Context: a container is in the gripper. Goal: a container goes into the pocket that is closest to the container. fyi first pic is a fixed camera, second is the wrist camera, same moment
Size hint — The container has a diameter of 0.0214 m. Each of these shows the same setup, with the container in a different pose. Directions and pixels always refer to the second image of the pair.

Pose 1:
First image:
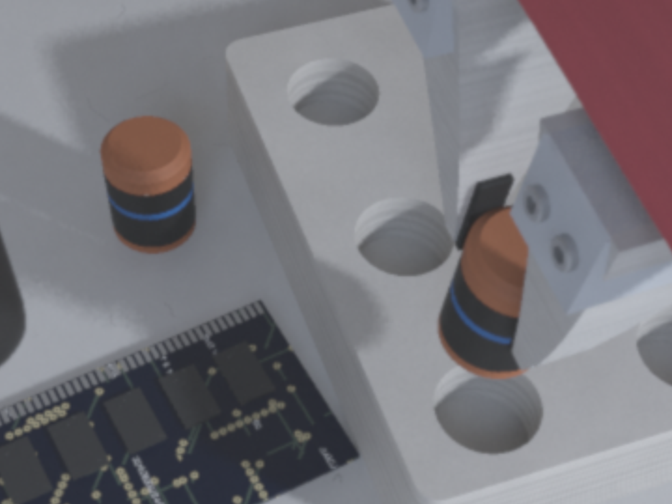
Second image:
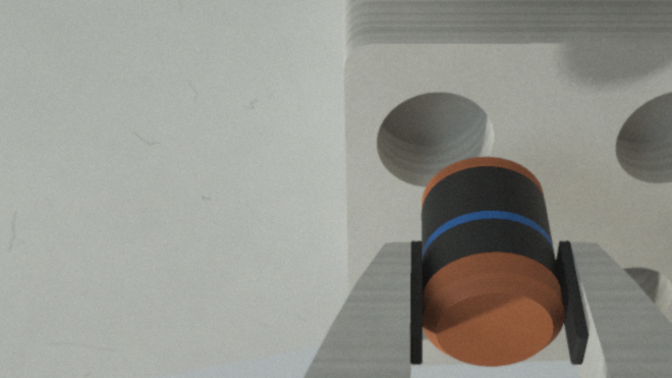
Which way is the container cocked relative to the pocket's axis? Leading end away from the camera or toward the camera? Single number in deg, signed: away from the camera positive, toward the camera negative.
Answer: -1
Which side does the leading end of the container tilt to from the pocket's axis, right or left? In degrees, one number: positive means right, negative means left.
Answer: +5
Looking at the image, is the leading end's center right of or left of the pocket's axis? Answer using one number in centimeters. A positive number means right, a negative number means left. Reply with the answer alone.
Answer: +0.66
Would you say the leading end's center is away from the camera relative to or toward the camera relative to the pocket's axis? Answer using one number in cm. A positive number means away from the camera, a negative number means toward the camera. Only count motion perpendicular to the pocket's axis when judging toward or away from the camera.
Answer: +0.16
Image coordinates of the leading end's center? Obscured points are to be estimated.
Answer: (481, 196)
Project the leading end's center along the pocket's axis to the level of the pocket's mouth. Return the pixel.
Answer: (470, 142)

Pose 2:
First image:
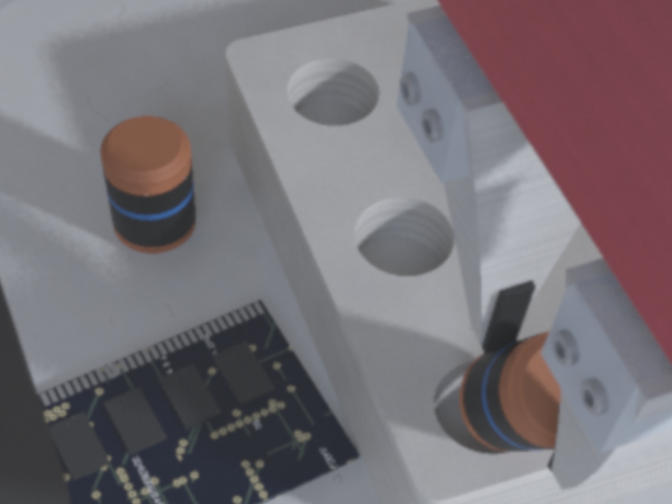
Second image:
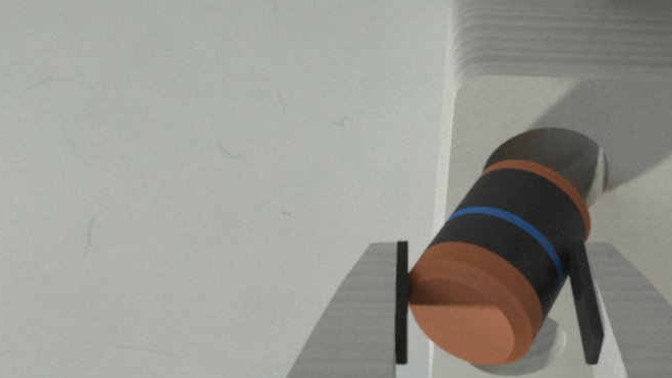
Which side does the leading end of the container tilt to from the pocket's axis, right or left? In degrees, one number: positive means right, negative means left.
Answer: +28
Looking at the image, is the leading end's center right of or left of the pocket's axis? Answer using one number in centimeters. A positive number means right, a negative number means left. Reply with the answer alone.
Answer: -0.24
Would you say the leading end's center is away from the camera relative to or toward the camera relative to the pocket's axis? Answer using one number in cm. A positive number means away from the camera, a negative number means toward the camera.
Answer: +0.17
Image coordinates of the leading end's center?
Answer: (535, 204)
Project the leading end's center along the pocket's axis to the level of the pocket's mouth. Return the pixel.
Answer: (532, 188)

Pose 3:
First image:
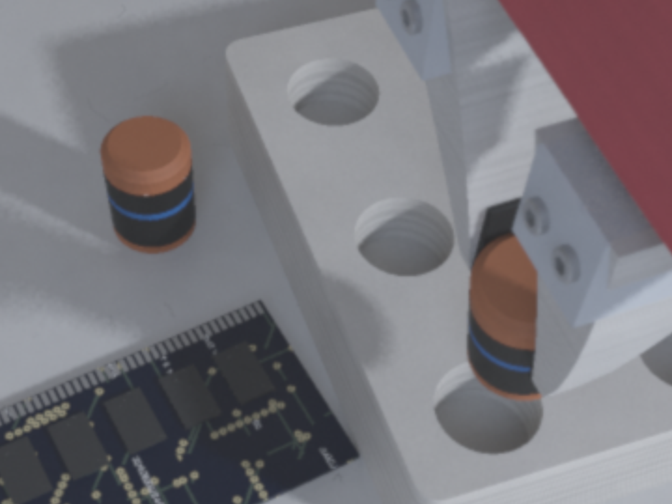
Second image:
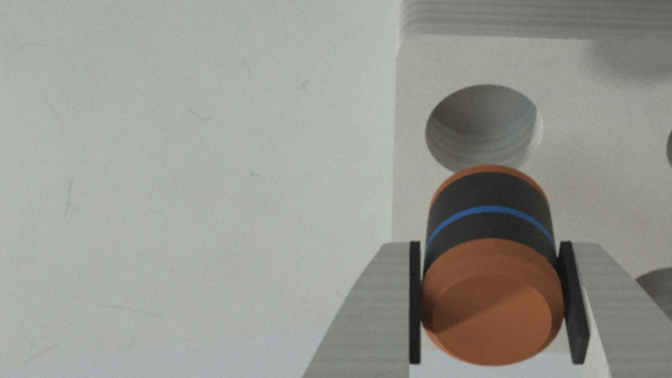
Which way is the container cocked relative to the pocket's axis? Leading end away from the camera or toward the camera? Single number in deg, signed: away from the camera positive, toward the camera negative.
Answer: +11
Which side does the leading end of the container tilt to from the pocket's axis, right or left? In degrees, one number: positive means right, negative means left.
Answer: +2
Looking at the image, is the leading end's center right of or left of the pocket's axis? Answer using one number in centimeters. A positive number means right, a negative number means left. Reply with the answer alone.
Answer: -0.05
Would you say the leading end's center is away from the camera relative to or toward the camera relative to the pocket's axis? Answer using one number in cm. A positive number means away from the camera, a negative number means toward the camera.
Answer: +0.40
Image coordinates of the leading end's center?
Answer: (489, 211)
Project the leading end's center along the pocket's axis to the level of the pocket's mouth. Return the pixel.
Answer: (482, 149)

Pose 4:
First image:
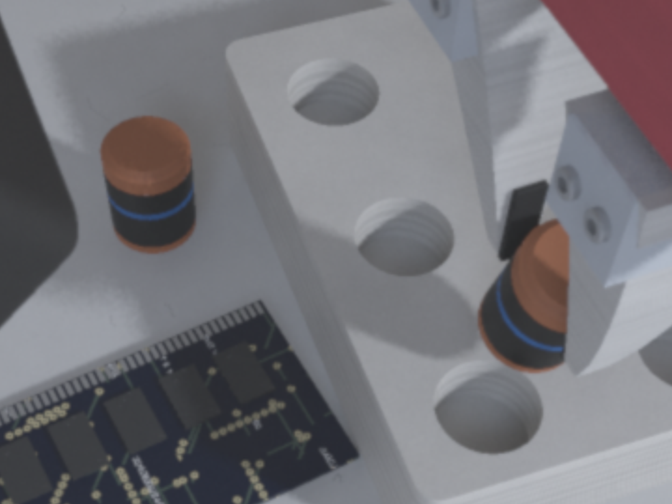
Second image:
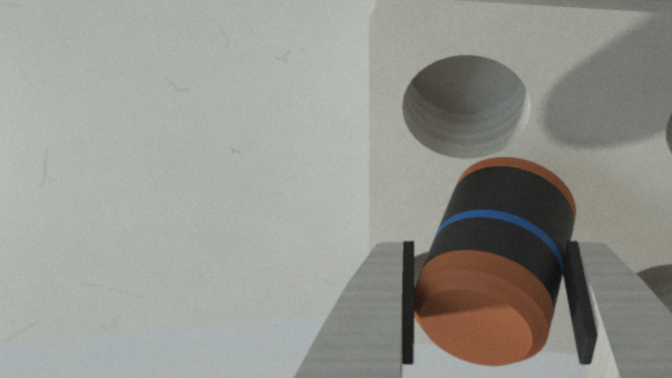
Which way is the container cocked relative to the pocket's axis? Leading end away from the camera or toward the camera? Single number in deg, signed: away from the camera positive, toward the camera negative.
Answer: 0
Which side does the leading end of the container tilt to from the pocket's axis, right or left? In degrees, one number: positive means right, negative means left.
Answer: +14
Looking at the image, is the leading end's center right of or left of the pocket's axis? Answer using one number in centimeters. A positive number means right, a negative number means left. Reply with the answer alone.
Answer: +0.85
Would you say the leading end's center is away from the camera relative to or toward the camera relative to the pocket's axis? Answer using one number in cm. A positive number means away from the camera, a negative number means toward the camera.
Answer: +1.19
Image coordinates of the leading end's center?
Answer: (516, 197)
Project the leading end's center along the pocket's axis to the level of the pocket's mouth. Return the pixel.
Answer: (514, 160)

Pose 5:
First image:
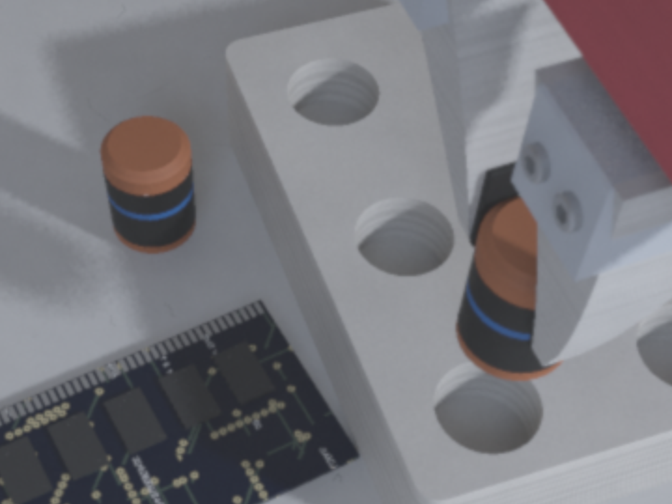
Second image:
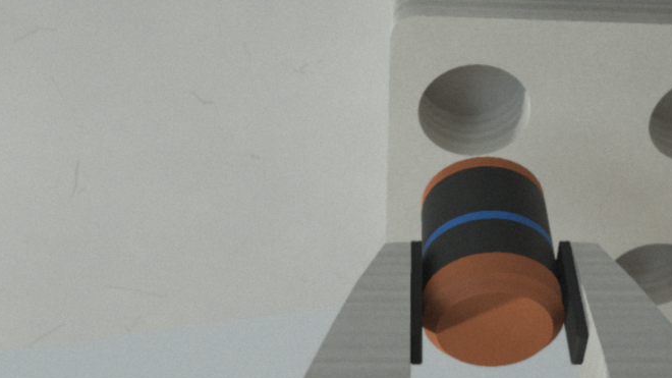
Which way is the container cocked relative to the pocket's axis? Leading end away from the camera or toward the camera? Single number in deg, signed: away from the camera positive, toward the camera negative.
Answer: 0
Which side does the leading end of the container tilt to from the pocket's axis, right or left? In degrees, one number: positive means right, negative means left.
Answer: 0
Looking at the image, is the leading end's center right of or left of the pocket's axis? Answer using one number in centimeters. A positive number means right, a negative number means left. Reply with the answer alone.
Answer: 0.00
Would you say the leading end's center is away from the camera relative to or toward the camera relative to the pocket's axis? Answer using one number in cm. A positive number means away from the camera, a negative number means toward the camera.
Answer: 0.00
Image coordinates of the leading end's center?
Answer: (481, 196)
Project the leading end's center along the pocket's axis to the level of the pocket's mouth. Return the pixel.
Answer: (474, 112)
